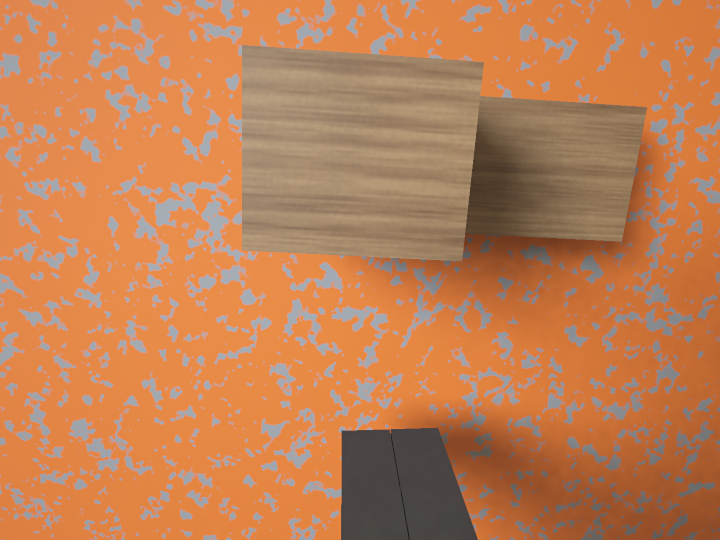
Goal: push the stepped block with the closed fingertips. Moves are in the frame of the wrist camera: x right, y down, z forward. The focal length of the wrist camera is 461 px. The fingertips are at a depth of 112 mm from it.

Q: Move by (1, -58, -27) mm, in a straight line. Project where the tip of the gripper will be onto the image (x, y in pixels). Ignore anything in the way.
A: (406, 198)

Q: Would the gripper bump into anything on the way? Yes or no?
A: Yes

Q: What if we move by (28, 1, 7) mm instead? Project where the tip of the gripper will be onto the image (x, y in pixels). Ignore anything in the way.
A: (496, 447)
